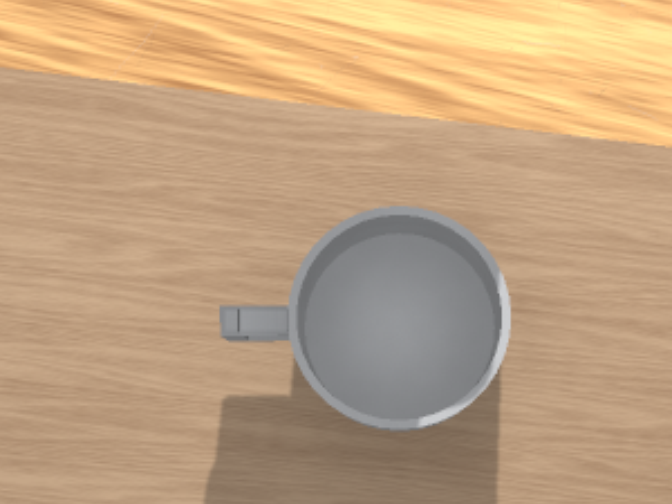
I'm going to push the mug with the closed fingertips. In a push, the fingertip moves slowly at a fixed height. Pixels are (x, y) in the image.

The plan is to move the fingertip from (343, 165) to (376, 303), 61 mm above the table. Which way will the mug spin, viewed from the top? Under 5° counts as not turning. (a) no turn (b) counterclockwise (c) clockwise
a
